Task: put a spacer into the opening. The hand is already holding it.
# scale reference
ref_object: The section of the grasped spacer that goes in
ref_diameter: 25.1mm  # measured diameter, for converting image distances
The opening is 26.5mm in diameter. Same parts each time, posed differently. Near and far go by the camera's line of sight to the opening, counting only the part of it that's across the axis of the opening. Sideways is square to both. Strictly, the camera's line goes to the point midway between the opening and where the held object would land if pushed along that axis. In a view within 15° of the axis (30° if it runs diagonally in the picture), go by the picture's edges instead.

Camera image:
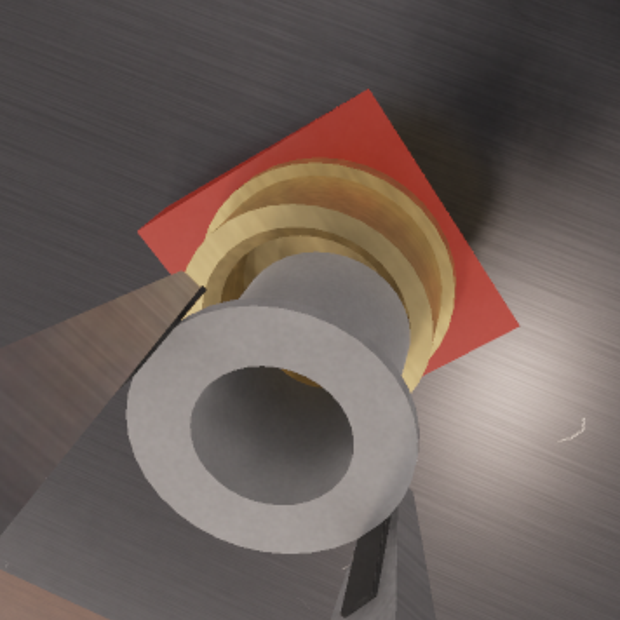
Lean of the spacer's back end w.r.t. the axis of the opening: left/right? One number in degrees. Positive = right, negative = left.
0

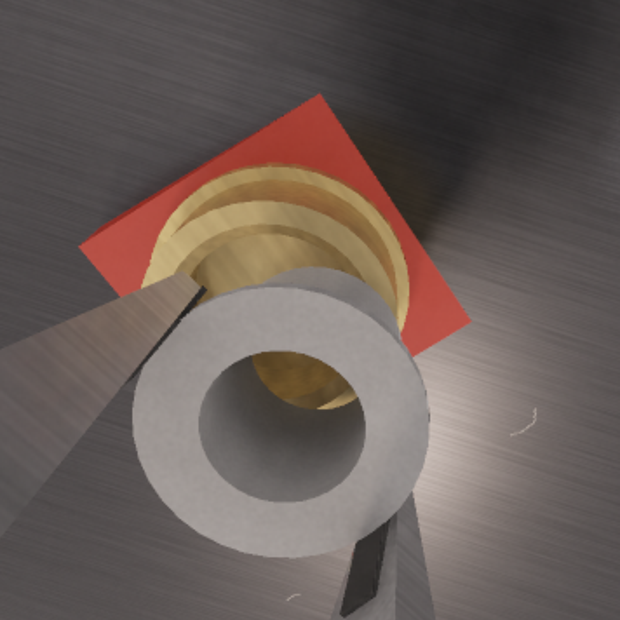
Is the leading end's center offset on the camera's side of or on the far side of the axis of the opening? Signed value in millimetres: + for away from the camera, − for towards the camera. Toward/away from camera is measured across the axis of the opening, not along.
1.6
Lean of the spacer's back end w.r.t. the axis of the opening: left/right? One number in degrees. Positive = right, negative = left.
-5

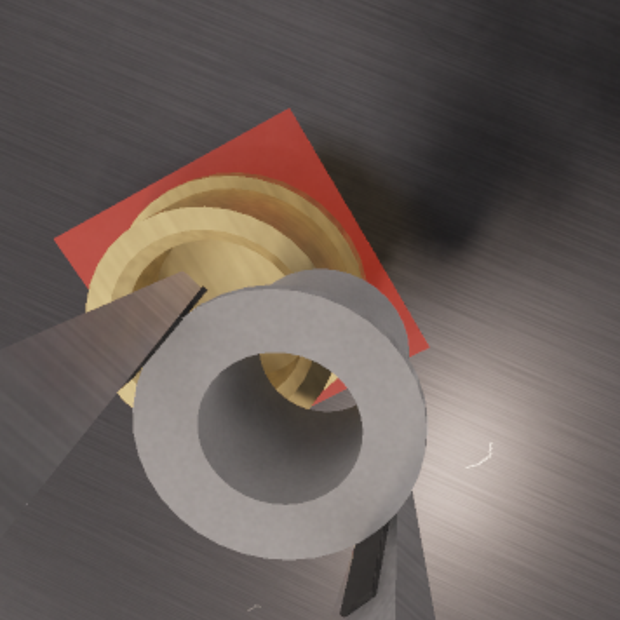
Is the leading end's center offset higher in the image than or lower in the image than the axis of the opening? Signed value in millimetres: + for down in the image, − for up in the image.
2.8
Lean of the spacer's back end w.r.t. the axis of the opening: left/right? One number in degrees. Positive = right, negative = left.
0
